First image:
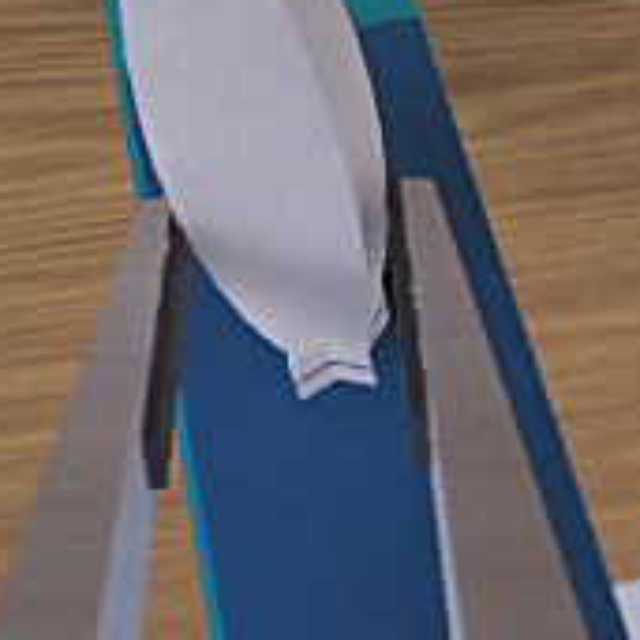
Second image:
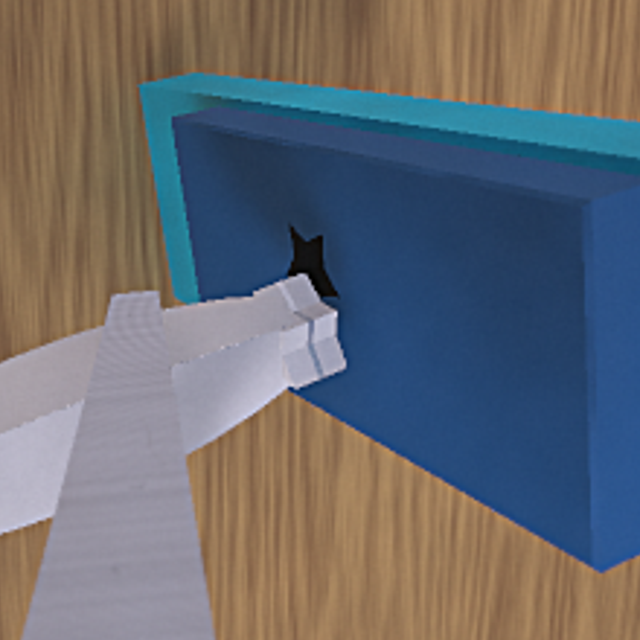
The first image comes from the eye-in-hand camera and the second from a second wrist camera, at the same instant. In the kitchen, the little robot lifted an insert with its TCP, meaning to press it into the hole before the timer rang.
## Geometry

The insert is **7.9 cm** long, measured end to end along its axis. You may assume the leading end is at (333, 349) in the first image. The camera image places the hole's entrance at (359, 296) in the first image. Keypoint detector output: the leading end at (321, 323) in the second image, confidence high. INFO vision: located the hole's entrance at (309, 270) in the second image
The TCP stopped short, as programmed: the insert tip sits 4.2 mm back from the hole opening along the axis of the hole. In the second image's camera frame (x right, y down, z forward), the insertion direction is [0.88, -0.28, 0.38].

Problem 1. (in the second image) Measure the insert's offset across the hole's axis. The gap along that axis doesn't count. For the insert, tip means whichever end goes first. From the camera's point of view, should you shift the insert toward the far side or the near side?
The far side
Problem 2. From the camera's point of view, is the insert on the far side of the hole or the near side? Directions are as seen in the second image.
The near side
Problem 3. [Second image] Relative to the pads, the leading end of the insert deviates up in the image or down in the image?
up
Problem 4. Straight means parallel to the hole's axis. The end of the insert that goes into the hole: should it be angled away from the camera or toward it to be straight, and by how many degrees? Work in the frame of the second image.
Away from the camera, 7.4°
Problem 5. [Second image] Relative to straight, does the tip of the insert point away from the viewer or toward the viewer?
toward
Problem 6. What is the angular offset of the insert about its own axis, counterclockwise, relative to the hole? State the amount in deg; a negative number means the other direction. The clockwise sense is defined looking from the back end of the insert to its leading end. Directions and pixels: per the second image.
-23.3
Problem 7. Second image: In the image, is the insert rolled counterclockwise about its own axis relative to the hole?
no
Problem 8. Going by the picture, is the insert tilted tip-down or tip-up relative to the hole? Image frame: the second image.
tip-up
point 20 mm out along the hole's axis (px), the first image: (356, 219)
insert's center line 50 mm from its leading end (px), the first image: (257, 103)
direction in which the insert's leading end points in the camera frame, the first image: [0.14, 0.63, 0.77]
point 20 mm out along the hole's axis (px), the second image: (201, 302)
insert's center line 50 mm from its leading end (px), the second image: (20, 443)
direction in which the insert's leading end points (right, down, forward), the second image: [0.90, -0.35, 0.26]
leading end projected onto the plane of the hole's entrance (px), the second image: (344, 315)
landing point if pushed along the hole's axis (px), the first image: (334, 363)
